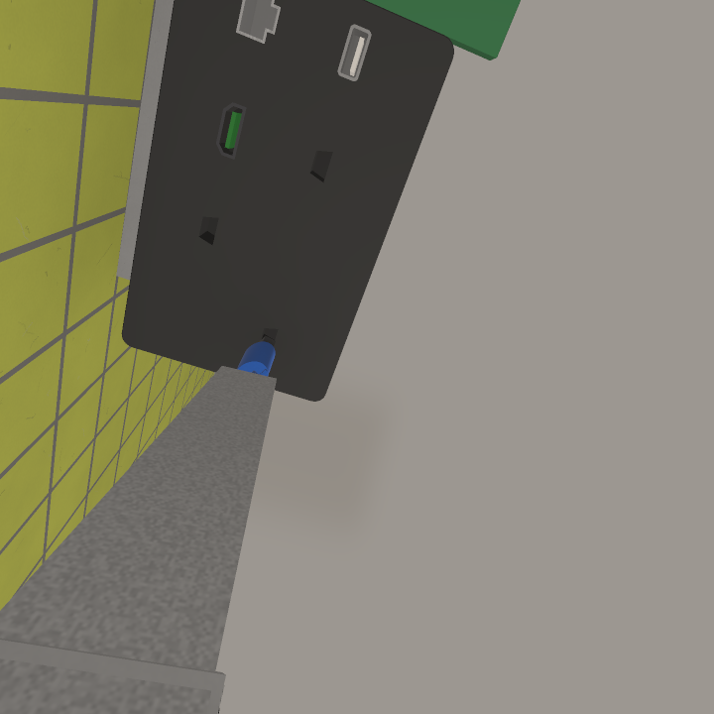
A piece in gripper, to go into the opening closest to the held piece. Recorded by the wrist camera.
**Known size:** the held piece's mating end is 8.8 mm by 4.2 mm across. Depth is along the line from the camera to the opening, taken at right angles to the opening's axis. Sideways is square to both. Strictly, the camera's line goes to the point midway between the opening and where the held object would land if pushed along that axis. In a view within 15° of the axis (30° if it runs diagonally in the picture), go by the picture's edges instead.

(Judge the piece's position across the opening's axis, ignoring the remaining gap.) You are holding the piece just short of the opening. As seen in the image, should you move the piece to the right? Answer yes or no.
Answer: Yes
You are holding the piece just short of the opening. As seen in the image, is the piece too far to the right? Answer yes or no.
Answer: No
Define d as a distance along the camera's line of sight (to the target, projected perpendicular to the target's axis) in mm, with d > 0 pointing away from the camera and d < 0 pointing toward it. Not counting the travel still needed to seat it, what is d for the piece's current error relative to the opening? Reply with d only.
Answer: 1
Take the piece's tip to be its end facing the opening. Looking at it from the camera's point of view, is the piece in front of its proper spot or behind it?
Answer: behind
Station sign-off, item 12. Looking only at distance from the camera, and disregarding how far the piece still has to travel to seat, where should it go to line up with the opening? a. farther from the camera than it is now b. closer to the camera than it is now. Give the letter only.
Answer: b
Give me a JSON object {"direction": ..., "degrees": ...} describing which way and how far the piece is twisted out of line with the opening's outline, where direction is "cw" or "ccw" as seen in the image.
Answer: {"direction": "cw", "degrees": 27}
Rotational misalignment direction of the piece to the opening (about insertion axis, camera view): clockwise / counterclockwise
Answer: clockwise
